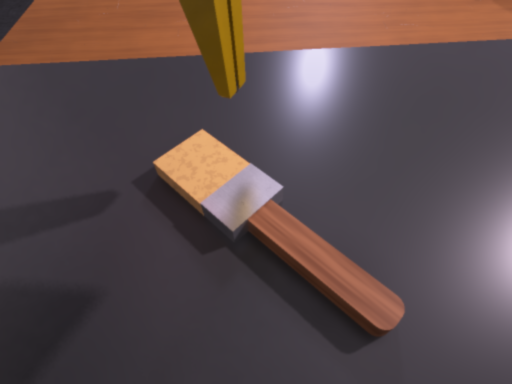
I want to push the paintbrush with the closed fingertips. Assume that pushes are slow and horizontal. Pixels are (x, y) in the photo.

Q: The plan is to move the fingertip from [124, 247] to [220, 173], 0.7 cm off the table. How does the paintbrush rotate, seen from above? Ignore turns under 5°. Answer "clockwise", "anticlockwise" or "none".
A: clockwise
